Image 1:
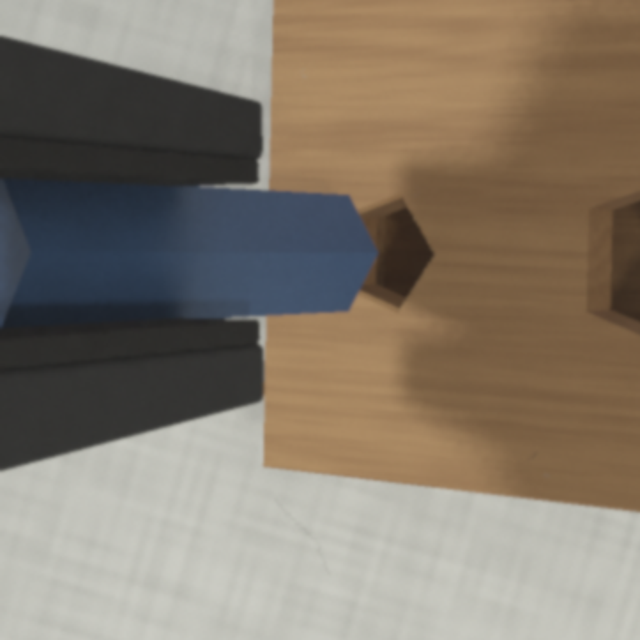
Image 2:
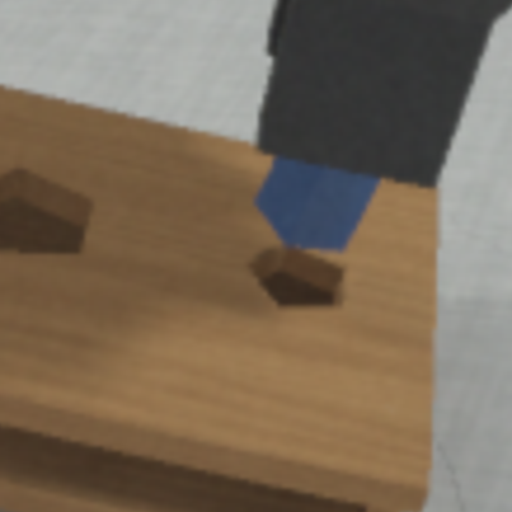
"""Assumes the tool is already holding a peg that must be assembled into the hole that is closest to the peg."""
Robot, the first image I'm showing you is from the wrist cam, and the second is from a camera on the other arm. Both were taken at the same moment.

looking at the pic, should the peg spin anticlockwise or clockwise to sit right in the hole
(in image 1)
clockwise

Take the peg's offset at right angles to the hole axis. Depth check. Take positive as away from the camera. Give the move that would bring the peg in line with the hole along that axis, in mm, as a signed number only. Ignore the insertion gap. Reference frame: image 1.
+1.3

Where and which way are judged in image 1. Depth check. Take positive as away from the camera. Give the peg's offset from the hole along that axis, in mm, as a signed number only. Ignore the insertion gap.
-1.3

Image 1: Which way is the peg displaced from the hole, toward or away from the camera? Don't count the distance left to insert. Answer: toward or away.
toward

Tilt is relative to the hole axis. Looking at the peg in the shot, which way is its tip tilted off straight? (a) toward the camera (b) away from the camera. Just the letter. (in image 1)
a
